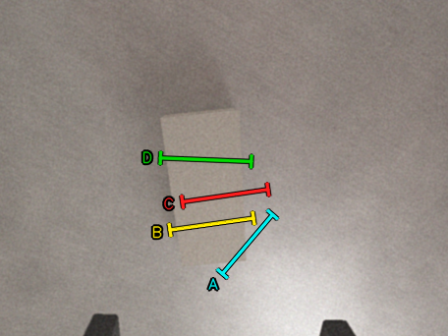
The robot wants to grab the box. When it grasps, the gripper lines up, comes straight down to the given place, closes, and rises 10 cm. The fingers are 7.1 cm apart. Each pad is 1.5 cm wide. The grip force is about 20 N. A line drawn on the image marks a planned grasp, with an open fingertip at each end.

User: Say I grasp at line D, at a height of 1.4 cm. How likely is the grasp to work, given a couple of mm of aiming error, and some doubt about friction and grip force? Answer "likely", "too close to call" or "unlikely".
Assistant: likely
